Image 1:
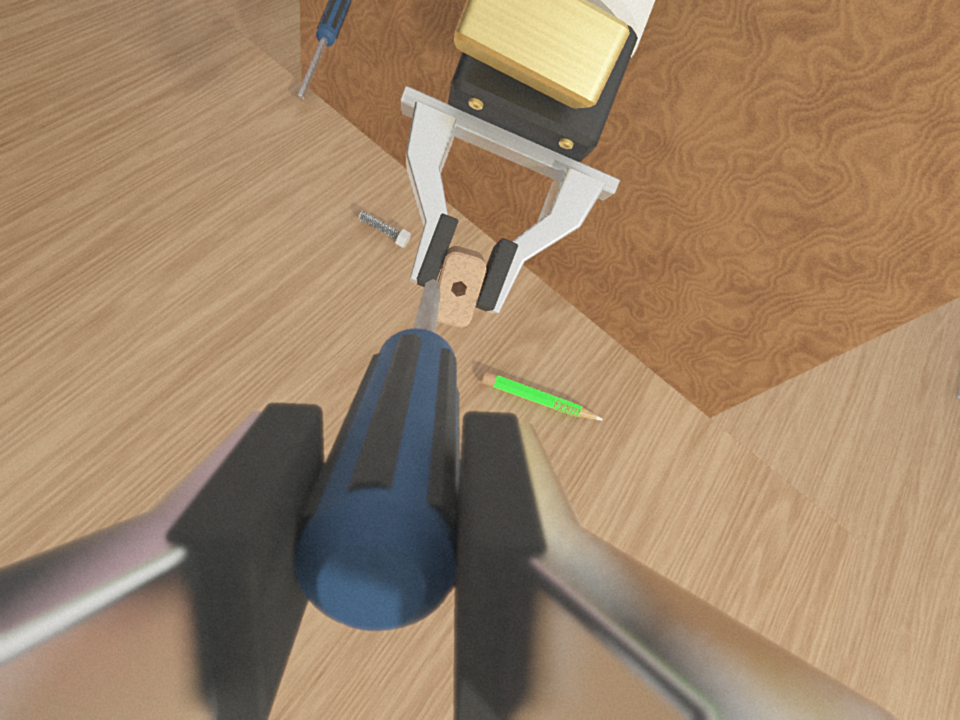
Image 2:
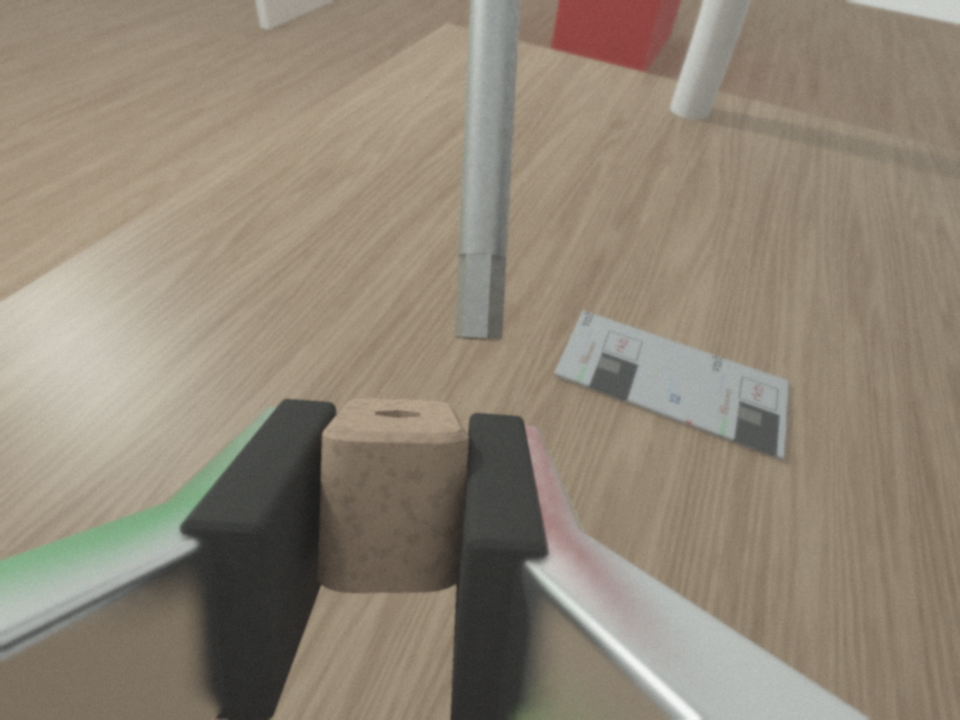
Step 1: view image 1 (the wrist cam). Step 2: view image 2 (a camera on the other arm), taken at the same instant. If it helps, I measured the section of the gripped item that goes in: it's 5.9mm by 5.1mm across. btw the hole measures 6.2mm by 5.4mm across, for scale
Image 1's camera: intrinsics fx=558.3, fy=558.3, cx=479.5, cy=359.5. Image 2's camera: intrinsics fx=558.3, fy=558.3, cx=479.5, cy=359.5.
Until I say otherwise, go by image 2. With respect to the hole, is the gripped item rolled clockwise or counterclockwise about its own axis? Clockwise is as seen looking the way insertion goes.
Counterclockwise
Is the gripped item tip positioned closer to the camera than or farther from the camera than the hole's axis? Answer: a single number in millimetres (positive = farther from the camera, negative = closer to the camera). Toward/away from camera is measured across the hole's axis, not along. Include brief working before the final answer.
Image 2: leading end at [478, 339], hole at [397, 413]
Image 1: leading end at [433, 287], hole at [459, 288]
Let g be the gap along the axis, d the offset away from image 2's camera, and s the offset to the right in image 2
s ≈ 9.2 mm
In image 2 it looks 9.2 mm out along the axis: 0.99 g + 0.15 d - 0.01 s = 9.2
In image 1 it looks -0.6 mm out along the axis: 0.21 g + 0.92 d - 0.32 s = -0.6
Solving: g = 9.3 mm, d = 0.4 mm
Final answer: 0.4
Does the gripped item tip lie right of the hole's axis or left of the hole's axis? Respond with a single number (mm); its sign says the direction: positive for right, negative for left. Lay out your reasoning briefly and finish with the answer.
Leading end at [478, 339], hole at [397, 413]
Gap along the axis ≈ 9.3 mm
Pushed straight in, it lands at [474, 416]
Its miss has a component of 76.4 px right
Scale that way ≈ 8.28 px/mm
Offset = 76.4 / 8.28 = 9.2 mm
Final answer: 9.2
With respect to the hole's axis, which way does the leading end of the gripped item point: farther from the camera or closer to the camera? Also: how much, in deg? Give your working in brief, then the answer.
If it were straight, the gripped item would be seen about 89° from end-on
It's seen about 89° from end-on
Its rear end leans 89 - 89 = 0°
Final answer: 0°
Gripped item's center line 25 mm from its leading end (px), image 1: [429, 304]
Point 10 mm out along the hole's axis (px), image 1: [459, 295]
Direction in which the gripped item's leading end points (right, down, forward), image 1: [-0.04, -0.33, 0.94]
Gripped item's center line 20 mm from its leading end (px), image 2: [486, 172]
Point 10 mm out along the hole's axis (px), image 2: [401, 330]
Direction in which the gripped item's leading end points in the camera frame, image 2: [-0.05, 1.00, 0.05]
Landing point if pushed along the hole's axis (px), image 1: [434, 281]
